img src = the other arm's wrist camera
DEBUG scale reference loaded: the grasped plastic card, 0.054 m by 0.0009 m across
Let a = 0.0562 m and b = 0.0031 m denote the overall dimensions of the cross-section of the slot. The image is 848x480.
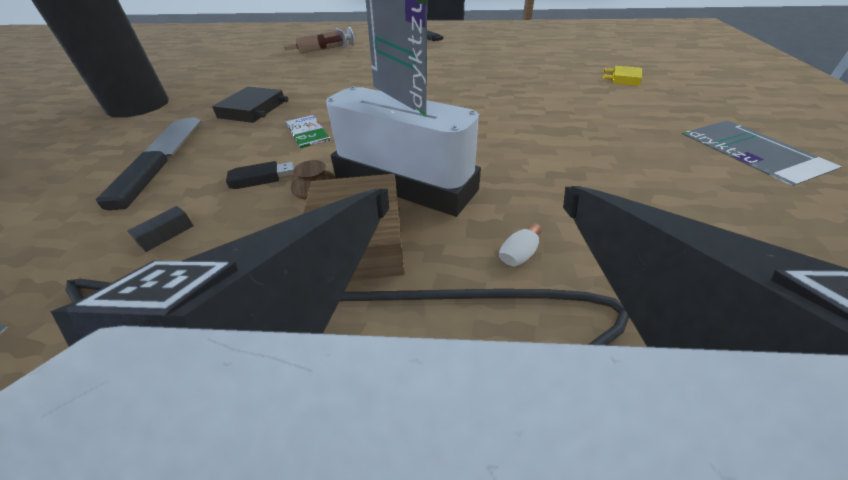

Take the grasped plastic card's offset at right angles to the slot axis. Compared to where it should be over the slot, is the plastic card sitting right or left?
right
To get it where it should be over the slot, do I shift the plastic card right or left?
left
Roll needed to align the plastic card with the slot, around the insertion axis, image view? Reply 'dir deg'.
ccw 22
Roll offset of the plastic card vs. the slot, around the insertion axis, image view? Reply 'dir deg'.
cw 22
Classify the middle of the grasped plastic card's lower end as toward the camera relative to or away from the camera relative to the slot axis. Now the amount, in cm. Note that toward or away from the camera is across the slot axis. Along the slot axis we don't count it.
Toward, 0.20 cm
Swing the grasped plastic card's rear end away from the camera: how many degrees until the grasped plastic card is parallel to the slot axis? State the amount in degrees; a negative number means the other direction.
1
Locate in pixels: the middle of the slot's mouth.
x=396, y=109
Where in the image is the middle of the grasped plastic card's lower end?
x=398, y=100
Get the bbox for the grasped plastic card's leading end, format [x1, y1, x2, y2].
[374, 87, 425, 115]
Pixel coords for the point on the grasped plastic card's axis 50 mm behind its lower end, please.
x=393, y=2
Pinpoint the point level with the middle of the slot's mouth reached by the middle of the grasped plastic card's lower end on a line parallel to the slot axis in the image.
x=399, y=110
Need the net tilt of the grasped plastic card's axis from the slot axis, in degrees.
2°
